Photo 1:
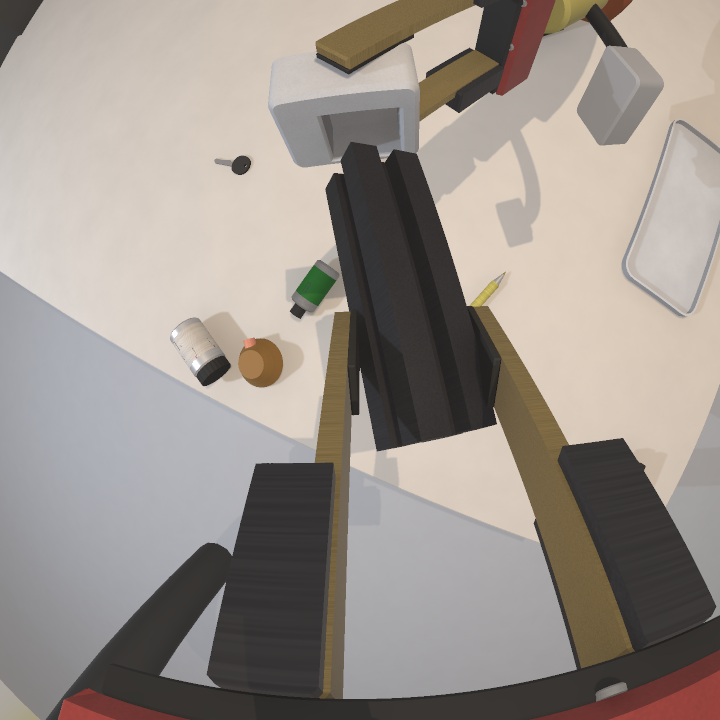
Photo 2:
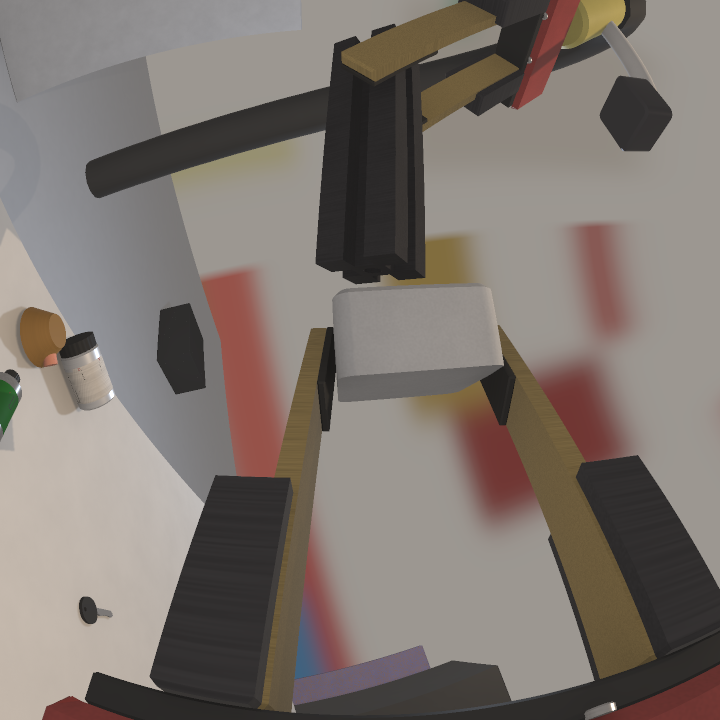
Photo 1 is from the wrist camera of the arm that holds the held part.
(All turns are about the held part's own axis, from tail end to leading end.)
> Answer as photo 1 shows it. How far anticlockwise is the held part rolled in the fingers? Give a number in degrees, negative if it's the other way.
-25.9
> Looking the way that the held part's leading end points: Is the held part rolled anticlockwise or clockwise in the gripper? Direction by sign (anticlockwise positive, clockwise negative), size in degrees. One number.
-25.9
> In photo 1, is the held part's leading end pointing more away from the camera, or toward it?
Away
